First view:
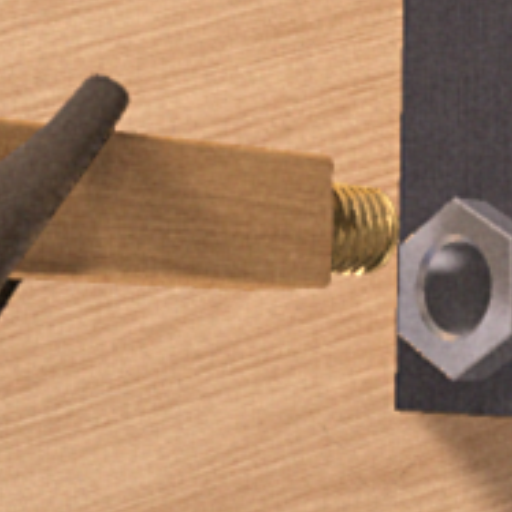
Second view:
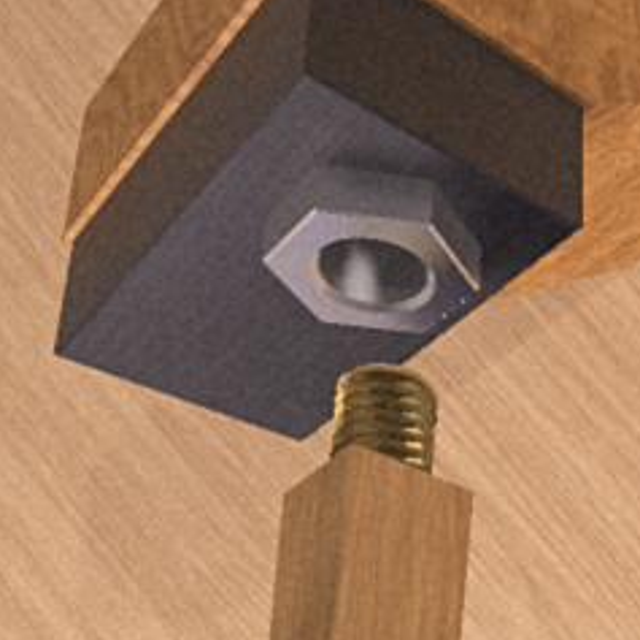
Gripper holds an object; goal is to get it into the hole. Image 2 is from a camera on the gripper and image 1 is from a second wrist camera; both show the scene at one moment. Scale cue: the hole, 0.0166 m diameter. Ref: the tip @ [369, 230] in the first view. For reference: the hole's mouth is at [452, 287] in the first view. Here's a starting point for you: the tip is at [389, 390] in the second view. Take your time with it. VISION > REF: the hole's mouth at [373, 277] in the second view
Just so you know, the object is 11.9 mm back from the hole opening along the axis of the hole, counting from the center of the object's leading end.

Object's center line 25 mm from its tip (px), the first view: [261, 221]
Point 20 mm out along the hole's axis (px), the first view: [370, 282]
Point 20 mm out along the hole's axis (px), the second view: [365, 388]
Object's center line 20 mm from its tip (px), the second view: [378, 498]
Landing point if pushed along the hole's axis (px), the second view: [392, 328]
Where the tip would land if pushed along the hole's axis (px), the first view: [416, 235]
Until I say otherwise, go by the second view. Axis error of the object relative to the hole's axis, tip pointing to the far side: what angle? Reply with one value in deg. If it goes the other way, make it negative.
2
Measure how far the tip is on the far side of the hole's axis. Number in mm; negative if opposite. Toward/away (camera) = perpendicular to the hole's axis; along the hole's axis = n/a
13.0
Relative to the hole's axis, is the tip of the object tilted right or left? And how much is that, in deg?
2 degrees right
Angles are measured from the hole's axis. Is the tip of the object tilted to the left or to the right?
The tip is tilted to the right.
